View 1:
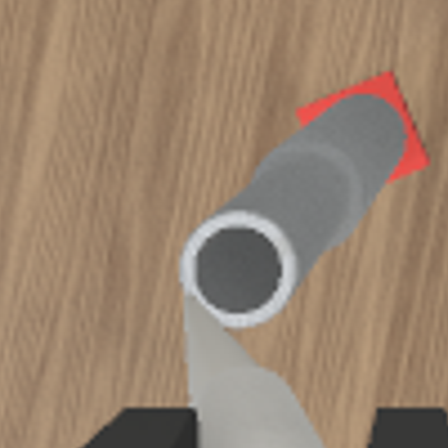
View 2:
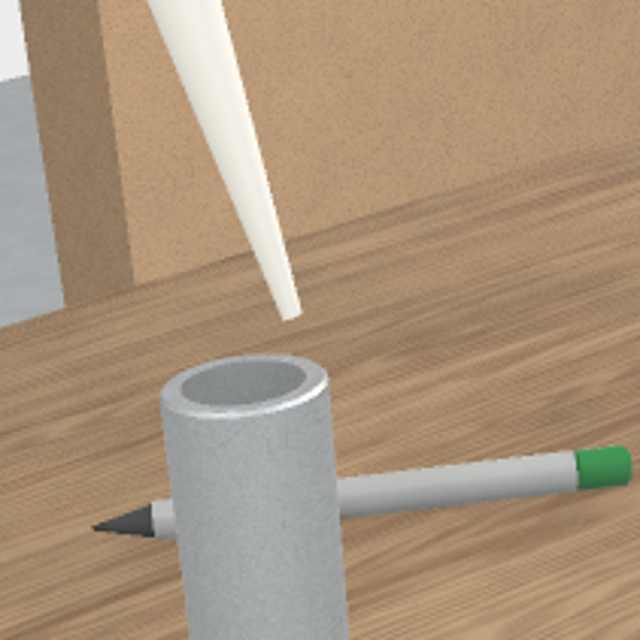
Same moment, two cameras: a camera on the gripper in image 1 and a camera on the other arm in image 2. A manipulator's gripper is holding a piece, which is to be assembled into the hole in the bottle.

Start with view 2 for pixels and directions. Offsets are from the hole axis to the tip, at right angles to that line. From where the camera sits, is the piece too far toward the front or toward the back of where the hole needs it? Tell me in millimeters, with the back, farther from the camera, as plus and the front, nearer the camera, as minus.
-2.0 mm
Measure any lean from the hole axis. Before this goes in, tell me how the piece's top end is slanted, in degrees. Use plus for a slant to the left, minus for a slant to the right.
+13°
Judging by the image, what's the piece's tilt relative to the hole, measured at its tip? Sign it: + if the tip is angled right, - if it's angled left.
13°
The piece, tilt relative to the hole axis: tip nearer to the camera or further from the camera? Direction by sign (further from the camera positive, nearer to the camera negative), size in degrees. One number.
-14
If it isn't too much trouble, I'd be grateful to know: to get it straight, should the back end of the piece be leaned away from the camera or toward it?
Toward
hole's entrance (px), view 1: (237, 269)
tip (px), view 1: (189, 301)
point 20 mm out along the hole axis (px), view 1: (203, 306)
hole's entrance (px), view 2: (242, 382)
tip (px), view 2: (292, 317)
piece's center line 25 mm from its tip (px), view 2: (204, 59)
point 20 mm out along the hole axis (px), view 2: (221, 179)
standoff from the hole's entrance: 6.6 mm
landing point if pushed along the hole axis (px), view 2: (298, 383)
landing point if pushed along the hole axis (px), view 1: (201, 289)
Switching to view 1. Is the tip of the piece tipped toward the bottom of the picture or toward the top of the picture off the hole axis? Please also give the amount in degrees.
down, 1 degree
